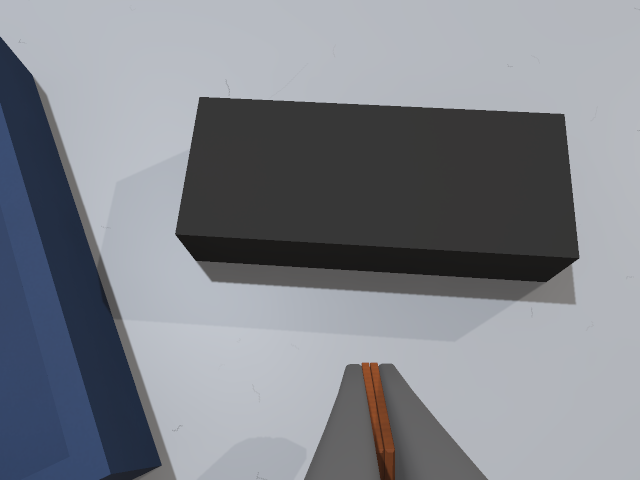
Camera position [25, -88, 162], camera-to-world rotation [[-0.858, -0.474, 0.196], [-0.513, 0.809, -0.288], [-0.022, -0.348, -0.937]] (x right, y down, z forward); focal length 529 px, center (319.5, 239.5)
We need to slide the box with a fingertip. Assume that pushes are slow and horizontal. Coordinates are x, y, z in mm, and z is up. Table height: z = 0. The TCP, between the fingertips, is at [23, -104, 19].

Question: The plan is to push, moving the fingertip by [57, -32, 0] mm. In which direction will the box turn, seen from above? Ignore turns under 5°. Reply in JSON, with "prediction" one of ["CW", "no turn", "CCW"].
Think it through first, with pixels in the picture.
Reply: The push goes from [369, 380] to [253, 186].
In the picture, it goes mostly up.
The center of mass is at [373, 189]. Projected to the push's height, it's at [375, 179].
The push's line passes left of the center of mass.
Pushing up, left of the center of mass, turns it clockwise.
Answer: {"prediction": "CW"}

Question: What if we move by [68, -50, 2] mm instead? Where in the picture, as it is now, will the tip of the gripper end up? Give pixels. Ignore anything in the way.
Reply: [256, 121]
